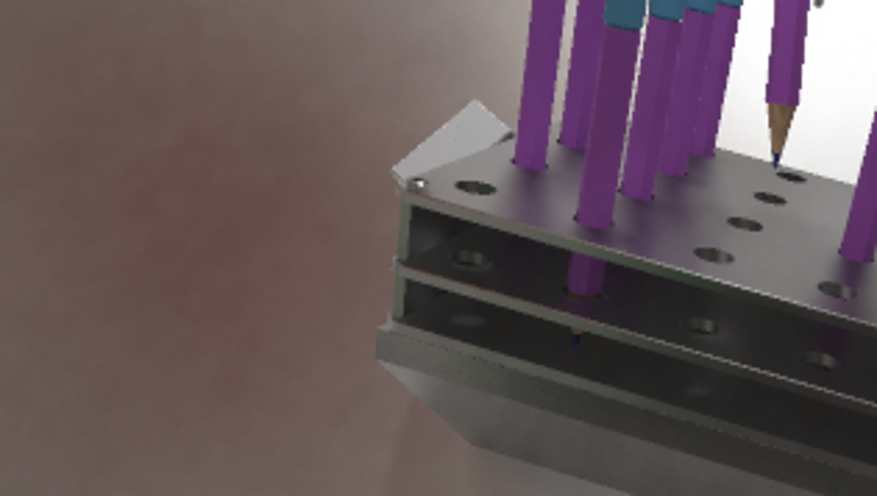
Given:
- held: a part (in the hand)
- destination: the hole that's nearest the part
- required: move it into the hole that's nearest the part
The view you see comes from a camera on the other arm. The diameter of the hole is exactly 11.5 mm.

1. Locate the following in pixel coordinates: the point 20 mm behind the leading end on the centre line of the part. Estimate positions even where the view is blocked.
(782, 97)
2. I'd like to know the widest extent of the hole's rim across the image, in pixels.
38
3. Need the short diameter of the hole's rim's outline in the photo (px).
11
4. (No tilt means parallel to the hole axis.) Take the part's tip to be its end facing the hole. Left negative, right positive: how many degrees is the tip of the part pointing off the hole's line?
7°
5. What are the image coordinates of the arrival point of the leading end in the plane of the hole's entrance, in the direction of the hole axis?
(761, 232)
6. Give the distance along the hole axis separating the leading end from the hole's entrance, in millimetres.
19.8
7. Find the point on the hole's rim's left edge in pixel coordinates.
(726, 219)
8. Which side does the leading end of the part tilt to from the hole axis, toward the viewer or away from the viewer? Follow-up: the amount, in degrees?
9° toward
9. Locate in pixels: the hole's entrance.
(744, 224)
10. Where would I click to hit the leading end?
(775, 168)
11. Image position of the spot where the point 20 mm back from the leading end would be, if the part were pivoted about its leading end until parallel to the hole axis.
(790, 100)
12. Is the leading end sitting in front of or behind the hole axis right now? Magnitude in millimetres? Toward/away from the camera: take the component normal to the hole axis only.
Hard to tell from this view: somewhere between 11.0 mm in front and 2.0 mm behind. I'd look again from closer, or from another side.
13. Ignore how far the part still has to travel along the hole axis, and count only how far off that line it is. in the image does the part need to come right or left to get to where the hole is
left
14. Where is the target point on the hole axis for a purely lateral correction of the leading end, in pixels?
(758, 160)
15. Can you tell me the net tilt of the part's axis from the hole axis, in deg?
11
